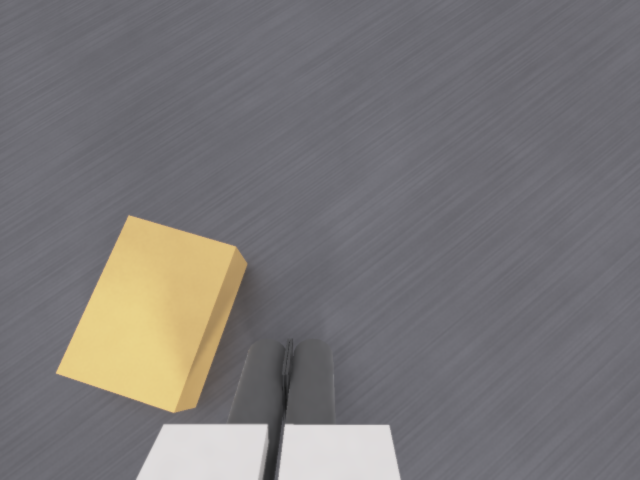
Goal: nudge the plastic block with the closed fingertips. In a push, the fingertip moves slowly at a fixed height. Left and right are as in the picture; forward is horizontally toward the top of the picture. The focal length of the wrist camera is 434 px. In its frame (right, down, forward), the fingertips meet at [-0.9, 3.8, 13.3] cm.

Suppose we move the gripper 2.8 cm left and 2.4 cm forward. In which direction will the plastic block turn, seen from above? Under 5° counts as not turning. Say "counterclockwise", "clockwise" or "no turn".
counterclockwise

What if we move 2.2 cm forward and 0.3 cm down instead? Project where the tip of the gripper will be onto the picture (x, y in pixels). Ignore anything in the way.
[292, 295]

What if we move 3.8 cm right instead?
[416, 365]

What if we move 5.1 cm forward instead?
[293, 209]
